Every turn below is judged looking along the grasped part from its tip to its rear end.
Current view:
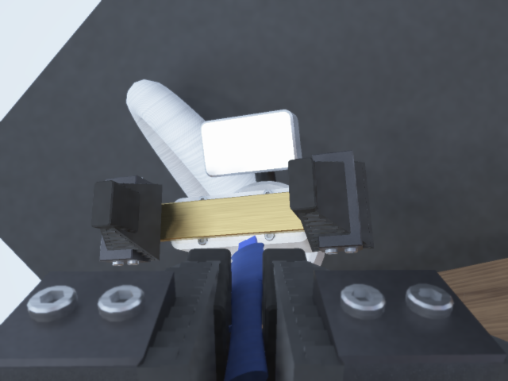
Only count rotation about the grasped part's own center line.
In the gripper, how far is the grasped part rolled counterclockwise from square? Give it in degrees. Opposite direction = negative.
-28.0
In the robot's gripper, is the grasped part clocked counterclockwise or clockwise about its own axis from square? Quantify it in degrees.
Clockwise, 28.0°
